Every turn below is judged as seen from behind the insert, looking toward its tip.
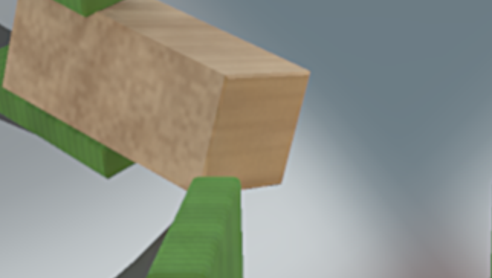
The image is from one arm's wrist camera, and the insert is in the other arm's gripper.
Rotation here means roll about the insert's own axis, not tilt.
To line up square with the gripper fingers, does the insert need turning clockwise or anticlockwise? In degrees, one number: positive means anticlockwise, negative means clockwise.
-23
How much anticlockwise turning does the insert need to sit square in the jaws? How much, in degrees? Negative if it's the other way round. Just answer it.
-23
